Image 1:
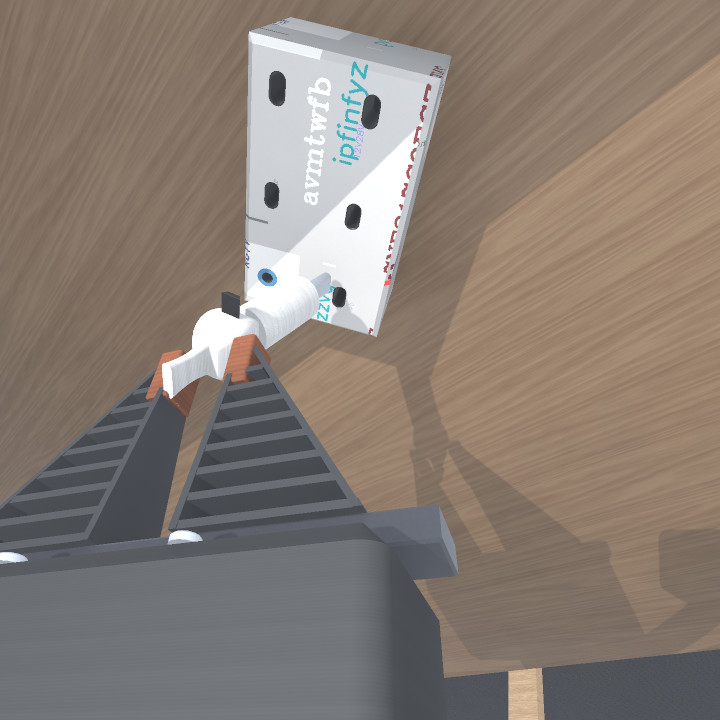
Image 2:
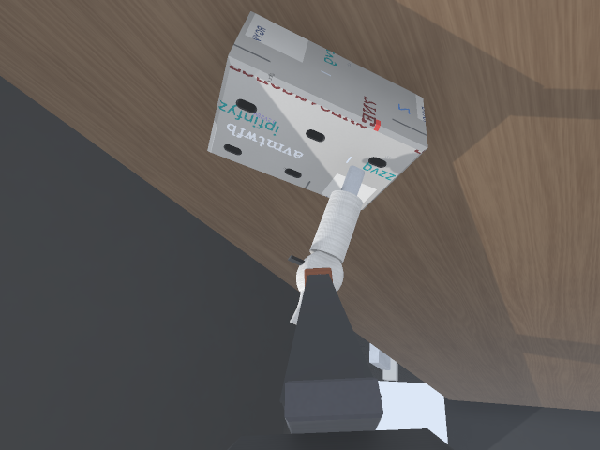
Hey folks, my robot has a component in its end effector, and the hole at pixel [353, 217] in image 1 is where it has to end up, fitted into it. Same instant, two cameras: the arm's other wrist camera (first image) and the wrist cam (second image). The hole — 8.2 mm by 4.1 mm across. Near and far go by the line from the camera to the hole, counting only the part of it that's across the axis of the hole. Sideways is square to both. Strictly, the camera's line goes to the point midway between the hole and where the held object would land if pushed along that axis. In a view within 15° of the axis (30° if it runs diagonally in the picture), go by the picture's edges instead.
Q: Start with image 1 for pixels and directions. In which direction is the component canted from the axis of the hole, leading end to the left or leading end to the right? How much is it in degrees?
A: Right, 17°
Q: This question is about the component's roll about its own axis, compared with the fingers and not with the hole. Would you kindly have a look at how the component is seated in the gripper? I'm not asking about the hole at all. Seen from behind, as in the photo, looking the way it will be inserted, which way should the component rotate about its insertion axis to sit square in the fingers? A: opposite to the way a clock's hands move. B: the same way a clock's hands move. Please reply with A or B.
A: A
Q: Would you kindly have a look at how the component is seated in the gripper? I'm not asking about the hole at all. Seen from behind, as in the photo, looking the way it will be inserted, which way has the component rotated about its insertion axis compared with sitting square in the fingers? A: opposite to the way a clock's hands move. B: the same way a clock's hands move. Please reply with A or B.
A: B
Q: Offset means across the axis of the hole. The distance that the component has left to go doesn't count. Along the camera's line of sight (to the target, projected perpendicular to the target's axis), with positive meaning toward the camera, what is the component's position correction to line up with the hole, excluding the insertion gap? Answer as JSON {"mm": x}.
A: {"mm": 24.5}
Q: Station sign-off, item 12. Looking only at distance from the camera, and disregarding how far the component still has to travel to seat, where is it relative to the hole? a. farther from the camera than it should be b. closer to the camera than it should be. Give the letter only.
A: a
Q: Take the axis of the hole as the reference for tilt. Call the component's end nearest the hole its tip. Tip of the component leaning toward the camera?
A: No
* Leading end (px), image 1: (326, 282)
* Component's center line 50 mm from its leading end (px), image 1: (233, 340)
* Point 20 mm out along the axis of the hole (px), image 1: (337, 244)
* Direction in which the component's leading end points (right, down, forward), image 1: [0.45, -0.44, 0.77]
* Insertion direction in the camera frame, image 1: [0.22, -0.63, 0.74]
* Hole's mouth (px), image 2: (315, 135)
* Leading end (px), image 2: (357, 169)
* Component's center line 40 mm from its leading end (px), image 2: (329, 247)
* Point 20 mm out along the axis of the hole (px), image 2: (309, 168)
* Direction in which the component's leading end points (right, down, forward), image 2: [0.35, -0.88, 0.33]
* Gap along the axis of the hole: 4.5 mm
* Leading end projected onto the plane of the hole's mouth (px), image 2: (357, 162)
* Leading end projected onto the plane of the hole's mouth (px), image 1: (329, 276)
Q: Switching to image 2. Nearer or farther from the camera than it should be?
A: farther
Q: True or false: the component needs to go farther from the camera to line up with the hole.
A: False
